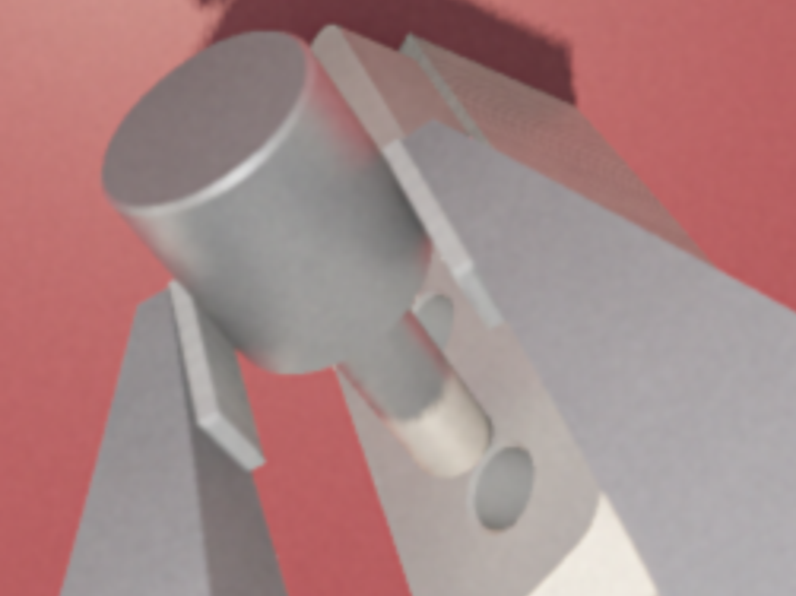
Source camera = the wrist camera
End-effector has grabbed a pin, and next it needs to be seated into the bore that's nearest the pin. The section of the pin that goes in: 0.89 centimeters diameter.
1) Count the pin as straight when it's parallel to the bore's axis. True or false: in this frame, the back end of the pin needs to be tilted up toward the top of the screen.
False

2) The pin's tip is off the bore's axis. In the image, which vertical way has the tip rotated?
Down

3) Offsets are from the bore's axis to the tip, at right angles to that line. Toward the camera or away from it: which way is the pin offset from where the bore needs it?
Away

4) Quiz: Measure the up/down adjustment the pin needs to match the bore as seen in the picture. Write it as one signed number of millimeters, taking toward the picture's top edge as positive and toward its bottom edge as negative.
-4 mm

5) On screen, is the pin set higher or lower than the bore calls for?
higher

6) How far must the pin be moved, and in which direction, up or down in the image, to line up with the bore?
4 mm down

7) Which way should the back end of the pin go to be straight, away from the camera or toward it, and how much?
Away from the camera, 19 degrees.

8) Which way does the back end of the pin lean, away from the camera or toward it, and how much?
Toward the camera, 19 degrees.

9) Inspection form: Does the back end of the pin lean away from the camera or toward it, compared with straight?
The back end leans 19° toward the camera.
